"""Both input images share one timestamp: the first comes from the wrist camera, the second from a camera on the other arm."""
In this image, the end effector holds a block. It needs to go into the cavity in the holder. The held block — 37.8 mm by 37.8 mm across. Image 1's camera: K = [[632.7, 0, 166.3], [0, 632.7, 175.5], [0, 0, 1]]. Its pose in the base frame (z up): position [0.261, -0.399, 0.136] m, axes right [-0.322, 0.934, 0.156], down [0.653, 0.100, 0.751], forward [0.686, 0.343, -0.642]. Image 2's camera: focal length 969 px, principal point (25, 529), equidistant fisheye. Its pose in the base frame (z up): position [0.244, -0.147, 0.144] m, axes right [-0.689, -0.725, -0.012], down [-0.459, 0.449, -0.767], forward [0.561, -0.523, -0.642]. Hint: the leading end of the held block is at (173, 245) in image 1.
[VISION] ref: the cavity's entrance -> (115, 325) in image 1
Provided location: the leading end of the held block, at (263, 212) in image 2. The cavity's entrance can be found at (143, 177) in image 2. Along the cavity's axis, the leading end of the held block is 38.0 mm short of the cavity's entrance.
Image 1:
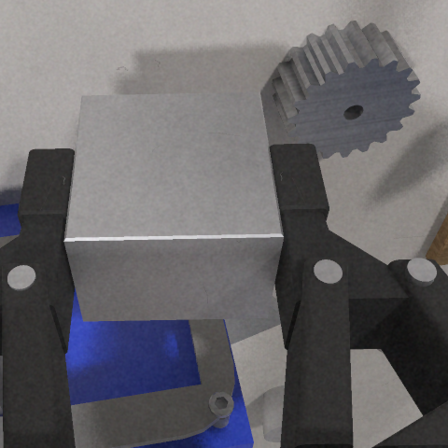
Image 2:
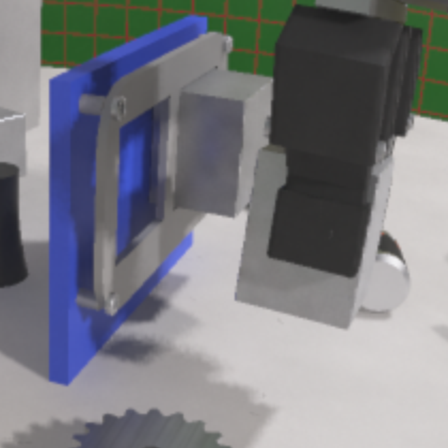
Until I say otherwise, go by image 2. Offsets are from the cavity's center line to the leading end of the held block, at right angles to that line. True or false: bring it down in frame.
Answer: False

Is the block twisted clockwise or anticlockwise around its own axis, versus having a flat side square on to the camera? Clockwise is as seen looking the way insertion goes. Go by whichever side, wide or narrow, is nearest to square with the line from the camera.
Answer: Anticlockwise

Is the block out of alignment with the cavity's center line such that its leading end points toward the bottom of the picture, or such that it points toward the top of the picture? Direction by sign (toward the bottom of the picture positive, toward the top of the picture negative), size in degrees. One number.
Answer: -1.3

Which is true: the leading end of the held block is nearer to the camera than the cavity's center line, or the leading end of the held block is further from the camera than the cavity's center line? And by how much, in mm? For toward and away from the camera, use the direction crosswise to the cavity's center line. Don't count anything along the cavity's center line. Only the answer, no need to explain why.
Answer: Nearer, 16 mm

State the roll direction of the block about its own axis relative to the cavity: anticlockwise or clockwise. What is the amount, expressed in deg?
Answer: Clockwise, 8.4°
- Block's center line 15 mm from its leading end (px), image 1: (172, 203)
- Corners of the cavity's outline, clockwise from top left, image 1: (40, 273), (176, 254), (201, 384), (44, 409)
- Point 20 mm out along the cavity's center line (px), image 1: (109, 287)
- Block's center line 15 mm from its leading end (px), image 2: (320, 226)
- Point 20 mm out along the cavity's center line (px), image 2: (212, 190)
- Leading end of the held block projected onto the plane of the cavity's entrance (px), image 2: (123, 186)
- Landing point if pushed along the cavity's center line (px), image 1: (175, 324)

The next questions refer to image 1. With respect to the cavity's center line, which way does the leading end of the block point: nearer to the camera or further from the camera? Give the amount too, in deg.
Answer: Nearer, 1.4°

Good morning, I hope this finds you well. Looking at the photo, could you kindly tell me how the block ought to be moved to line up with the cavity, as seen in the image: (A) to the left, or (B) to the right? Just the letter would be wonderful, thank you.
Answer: A

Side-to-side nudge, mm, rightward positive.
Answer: -16 mm
